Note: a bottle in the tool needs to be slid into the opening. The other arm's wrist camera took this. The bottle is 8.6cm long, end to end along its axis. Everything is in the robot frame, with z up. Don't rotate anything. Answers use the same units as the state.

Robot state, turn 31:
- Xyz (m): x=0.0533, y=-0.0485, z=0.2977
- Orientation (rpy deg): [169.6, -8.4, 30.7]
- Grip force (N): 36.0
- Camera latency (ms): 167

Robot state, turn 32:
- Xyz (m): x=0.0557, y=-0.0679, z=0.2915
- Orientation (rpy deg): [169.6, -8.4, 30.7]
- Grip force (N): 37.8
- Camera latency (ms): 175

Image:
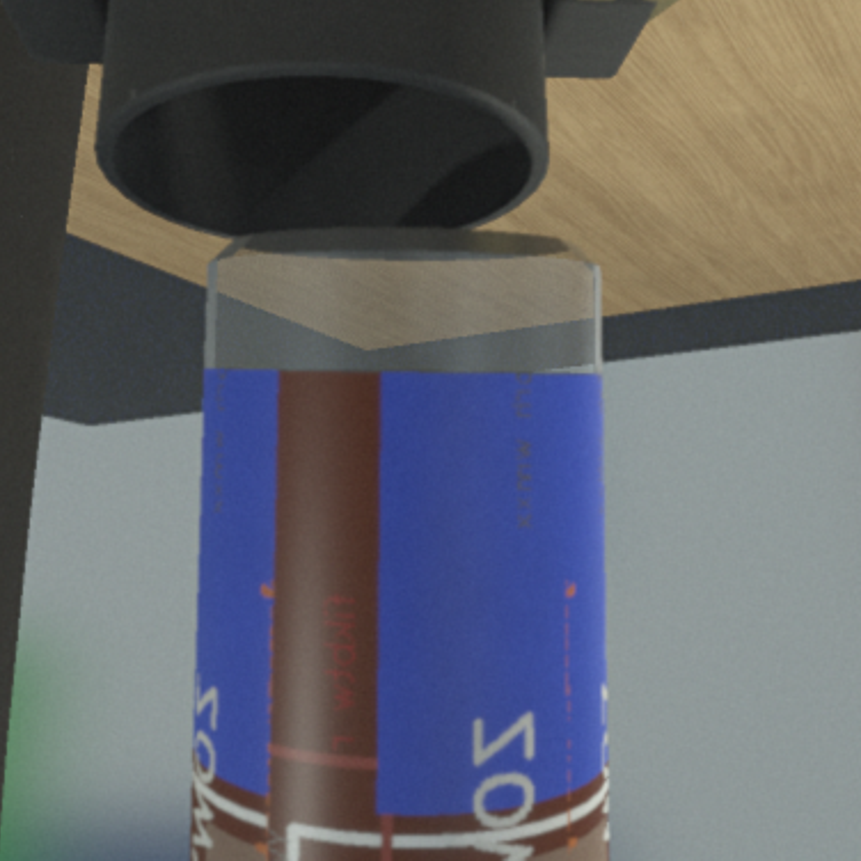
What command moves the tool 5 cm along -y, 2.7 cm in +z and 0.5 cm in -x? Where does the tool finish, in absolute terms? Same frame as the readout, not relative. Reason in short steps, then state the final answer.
Now at x=0.0557, y=-0.0679, z=0.2915
Move by x=-0.0050, y=-0.0500, z=0.0270
x: 0.0557 - 0.0050 = 0.0507
y: -0.0679 - 0.0500 = -0.1179
z: 0.2915 + 0.0270 = 0.3185
Answer: x=0.0507, y=-0.1179, z=0.3185
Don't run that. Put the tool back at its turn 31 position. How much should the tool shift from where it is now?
x=-0.0024, y=0.0194, z=0.0062
